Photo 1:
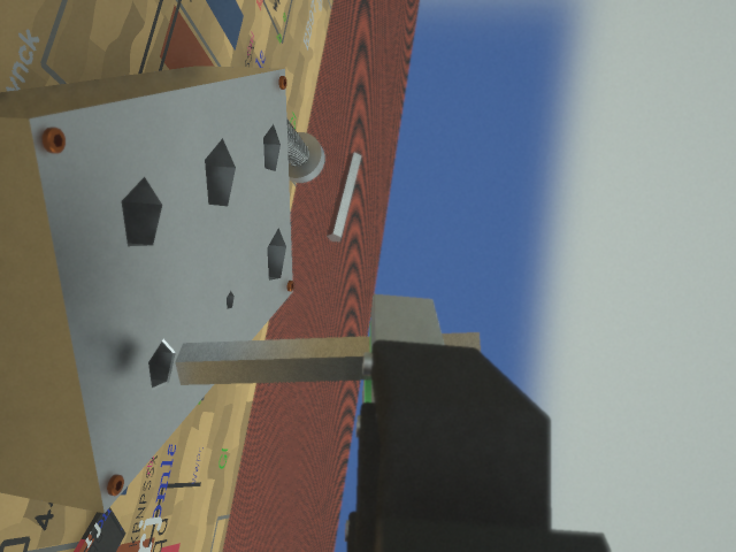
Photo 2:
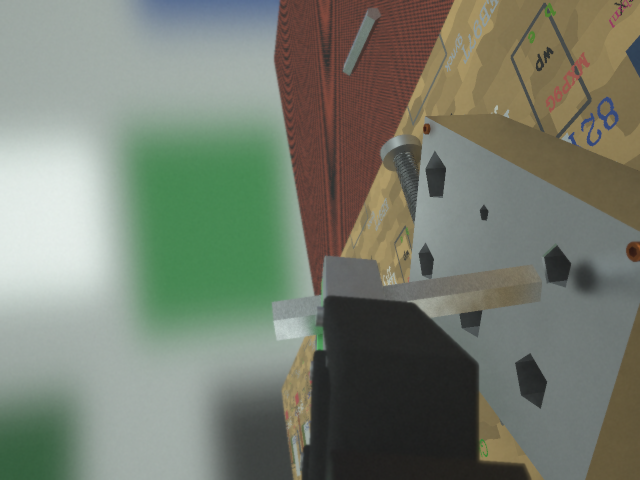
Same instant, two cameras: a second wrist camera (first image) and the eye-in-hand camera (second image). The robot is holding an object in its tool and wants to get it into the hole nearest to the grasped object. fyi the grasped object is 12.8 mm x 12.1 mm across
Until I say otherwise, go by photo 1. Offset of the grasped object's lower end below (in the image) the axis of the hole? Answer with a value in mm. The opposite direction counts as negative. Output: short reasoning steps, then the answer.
Tip at (184, 364), hole at (162, 365)
Gap along the axis ≈ 10.0 mm
Pushed straight in, it lands at (155, 360)
Its miss has a component of 3.8 px up in the image
Scale that way ≈ 3.24 px/mm
Offset = 3.8 / 3.24 = 1.2 mm
=> -1.2
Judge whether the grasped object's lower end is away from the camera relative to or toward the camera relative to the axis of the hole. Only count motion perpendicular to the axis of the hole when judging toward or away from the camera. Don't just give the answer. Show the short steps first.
Photo 1: tip at (184, 364), hole at (162, 365)
Photo 2: tip at (533, 283), hole at (555, 267)
Let g be the gap along the axis, d the offset away from photo 1's camera, and s the offset downward in photo 1
s ≈ -1.2 mm
In photo 1 it looks 6.5 mm out along the axis: 0.88 g + 0.48 d = 6.5
In photo 2 it looks 4.7 mm across the axis (down is positive): -0.91 d - 0.42 s = 4.7
Solving: g = 9.9 mm, d = -4.6 mm
=> Toward
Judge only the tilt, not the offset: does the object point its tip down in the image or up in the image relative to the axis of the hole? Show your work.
Tip at (184, 364)
50 mm back along its center line: (344, 359)
If it were straight, that would be at (341, 386)
The difference has a component of 27.1 px up in the image
At about 3.44 px/mm, that's 27.1 / 3.44 = 7.9 mm
Its rear end leans asin(7.9 / 50) = 9° that way, so its tip points down in the image
=> Down
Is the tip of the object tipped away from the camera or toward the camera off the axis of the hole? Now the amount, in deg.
Toward, 2°
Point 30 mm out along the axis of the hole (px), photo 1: (250, 377)
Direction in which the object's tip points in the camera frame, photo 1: [-0.99, 0.05, 0.14]
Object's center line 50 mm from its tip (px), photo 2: (391, 304)
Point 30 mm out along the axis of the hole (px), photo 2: (477, 275)
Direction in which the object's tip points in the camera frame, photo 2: [0.99, -0.14, 0.06]
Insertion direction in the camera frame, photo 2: [0.97, -0.08, 0.21]
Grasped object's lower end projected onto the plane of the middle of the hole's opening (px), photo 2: (559, 280)
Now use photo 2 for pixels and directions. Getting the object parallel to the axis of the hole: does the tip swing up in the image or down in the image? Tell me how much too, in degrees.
Down, 2°
